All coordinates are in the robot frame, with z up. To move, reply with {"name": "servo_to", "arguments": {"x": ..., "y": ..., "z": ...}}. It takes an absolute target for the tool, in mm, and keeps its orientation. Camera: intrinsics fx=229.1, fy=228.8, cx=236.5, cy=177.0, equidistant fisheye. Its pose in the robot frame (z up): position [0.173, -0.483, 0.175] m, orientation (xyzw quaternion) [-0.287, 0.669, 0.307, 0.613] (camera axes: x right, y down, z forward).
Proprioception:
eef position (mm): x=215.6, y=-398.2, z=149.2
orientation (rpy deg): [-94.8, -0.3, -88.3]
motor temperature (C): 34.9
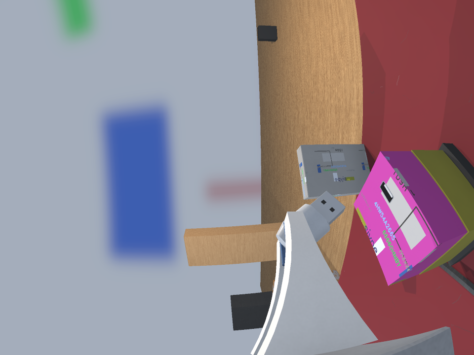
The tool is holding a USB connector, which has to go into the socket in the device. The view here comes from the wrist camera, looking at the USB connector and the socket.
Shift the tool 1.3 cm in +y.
{"name": "servo_to", "arguments": {"x": 215.6, "y": -385.2, "z": 149.2}}
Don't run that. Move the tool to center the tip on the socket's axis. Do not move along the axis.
{"name": "servo_to", "arguments": {"x": 223.1, "y": -389.4, "z": 149.2}}
